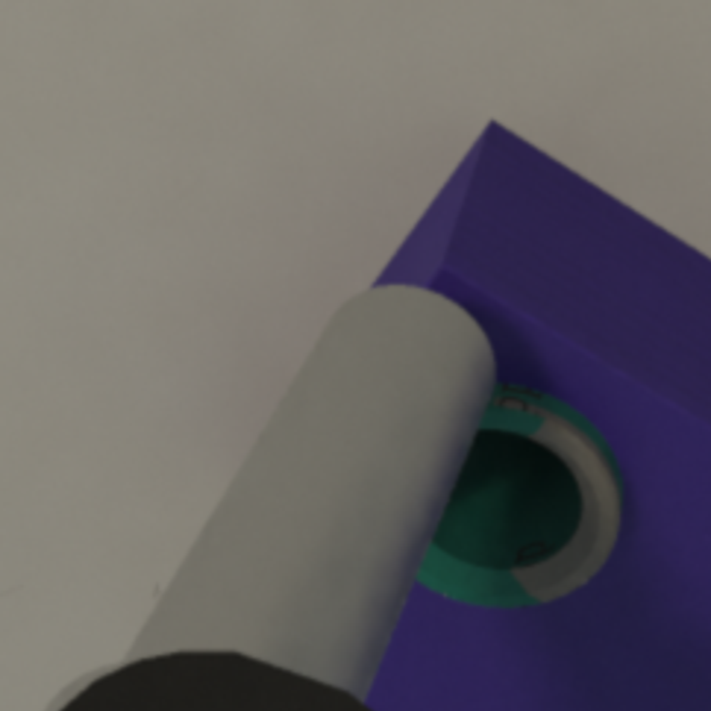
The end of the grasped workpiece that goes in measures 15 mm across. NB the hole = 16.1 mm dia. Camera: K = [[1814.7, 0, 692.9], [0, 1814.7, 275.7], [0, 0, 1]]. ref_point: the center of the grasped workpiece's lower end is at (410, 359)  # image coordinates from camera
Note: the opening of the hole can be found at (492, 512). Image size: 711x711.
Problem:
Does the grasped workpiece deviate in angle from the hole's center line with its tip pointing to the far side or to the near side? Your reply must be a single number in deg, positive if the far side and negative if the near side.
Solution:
1
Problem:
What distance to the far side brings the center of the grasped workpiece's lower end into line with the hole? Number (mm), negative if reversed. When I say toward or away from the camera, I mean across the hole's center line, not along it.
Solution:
15.8
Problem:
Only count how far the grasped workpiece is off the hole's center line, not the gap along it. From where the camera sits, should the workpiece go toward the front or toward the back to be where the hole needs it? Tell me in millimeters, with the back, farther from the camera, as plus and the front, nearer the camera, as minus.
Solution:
+15.8 mm
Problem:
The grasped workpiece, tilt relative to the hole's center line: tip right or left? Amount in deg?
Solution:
Right, 4 deg
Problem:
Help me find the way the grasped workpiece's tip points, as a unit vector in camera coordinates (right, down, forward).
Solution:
[0.12, -0.46, 0.88]
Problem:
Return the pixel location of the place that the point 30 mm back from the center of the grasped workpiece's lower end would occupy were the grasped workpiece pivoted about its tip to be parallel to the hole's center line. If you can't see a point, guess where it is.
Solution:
(331, 590)
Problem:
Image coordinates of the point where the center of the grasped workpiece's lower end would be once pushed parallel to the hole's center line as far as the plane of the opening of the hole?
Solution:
(416, 341)
